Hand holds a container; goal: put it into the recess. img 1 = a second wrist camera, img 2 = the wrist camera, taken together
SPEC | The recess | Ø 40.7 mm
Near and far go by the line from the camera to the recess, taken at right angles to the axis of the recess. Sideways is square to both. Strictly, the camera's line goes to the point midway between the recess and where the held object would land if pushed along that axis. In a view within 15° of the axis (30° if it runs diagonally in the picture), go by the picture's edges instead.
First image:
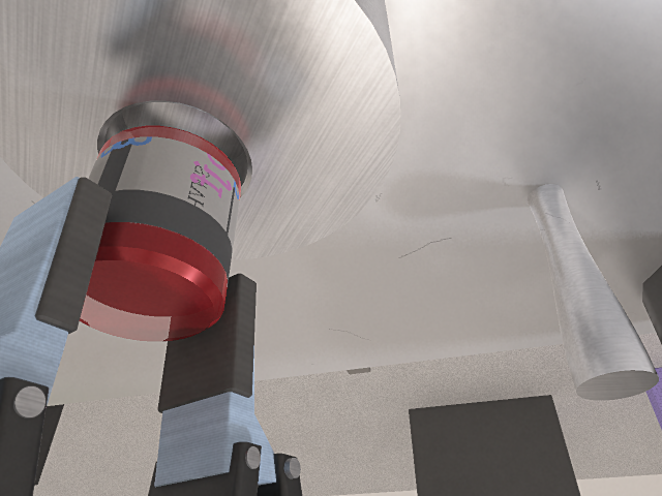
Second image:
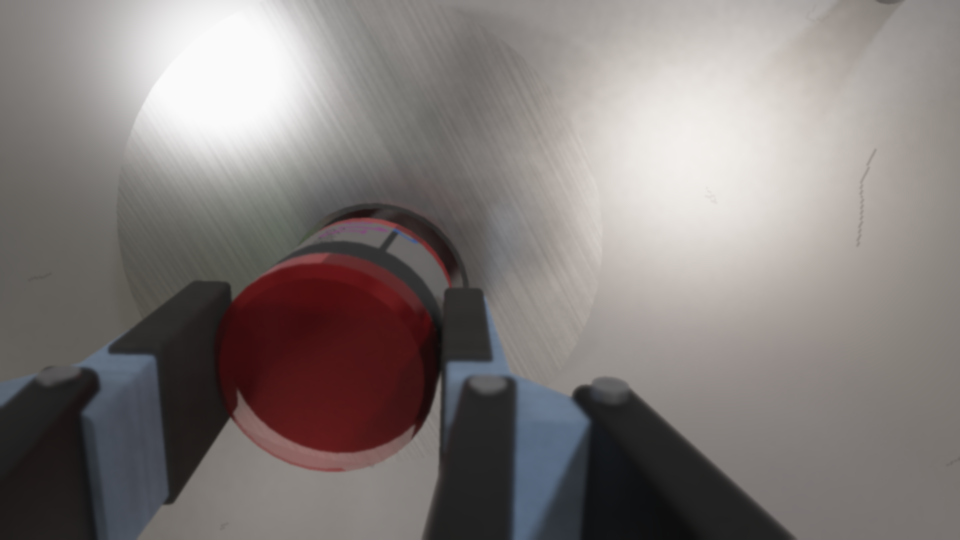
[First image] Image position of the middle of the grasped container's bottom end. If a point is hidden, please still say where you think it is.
(172, 176)
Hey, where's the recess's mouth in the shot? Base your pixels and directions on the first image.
(176, 164)
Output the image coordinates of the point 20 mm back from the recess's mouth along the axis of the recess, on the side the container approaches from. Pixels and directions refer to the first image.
(163, 215)
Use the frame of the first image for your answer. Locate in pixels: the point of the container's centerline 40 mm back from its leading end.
(139, 296)
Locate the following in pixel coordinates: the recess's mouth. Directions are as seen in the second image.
(378, 293)
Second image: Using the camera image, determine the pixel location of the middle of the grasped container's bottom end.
(370, 299)
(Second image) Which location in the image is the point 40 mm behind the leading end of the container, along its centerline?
(325, 371)
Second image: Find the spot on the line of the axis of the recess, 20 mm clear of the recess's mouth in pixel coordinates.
(360, 322)
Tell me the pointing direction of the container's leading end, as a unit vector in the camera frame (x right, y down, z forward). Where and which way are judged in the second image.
[0.04, -0.27, 0.96]
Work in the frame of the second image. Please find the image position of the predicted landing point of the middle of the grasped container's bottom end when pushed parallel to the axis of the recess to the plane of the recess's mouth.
(375, 291)
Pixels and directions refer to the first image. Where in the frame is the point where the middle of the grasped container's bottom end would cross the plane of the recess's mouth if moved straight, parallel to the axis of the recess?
(176, 162)
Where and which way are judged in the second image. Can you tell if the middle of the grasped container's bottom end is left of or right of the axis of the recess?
Left
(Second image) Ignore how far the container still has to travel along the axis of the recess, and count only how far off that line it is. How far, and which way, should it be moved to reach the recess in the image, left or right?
0.8 mm right
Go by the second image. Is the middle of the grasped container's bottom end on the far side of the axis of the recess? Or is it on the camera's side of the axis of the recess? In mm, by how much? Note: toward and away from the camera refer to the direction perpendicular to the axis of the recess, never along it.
Camera's side, 0.1 mm
